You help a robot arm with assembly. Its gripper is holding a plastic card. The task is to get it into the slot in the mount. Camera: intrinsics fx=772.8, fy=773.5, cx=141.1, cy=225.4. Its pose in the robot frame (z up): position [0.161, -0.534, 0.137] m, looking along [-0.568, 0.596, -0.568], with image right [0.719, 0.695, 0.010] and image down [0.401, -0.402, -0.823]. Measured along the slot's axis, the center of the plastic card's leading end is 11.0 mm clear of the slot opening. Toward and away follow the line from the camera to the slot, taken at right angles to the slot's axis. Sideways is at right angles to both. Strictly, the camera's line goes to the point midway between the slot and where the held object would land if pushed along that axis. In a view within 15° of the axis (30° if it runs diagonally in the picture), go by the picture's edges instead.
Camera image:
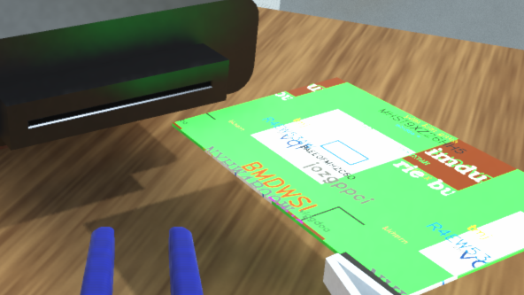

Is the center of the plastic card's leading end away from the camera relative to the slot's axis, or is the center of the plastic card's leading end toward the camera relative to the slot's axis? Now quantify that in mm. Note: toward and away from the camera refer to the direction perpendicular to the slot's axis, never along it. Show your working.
Tip at (257, 100), slot at (125, 103)
Gap along the axis ≈ 11.0 mm
Pushed straight in, it lands at (235, 85)
Its miss has a component of 78.4 px away from the camera
Scale that way ≈ 2.79 px/mm
Offset = 78.4 / 2.79 = 28.1 mm
So: Away, 28.1 mm
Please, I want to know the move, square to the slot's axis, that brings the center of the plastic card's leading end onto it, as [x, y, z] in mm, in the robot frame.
[-10.9, -33.8, 2.1]
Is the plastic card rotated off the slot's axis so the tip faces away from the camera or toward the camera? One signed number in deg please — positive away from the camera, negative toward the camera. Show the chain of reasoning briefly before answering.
If it were straight, the plastic card would be seen about 44° from end-on
It's seen about 41° from end-on
Its rear end leans 44 - 41 = 3° toward the camera, so its tip points away from the camera
So: 3
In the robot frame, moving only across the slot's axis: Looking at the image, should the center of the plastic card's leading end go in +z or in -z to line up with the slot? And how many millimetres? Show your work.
Move down in the image ≈ 22.0 mm, along [-0.20, -0.63, -0.75]
Move away from the camera ≈ -28.0 mm, along [0.23, 0.71, -0.66]
z: 22.0 × -0.75 + -28.0 × -0.66 = 2.0 mm
So: +z, 2.0 mm
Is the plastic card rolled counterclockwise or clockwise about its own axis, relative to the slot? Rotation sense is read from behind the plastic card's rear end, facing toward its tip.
Counterclockwise
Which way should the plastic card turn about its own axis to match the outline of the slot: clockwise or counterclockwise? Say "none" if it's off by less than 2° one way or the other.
Clockwise
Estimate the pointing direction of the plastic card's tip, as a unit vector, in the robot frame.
[-0.94, 0.33, -0.05]
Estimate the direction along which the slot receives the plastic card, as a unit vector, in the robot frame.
[-0.95, 0.31, 0.00]
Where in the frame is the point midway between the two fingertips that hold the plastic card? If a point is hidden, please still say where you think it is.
(446, 220)
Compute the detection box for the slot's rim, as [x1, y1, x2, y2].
[31, 81, 209, 126]
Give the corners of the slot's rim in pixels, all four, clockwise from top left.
(31, 121), (209, 81), (209, 87), (32, 126)
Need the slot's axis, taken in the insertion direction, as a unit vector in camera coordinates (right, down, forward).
[-0.47, -0.51, 0.72]
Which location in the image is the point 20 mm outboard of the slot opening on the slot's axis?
(161, 134)
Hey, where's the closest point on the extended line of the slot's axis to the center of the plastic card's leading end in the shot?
(144, 119)
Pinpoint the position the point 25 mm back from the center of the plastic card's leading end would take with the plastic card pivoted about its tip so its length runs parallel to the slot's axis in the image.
(314, 138)
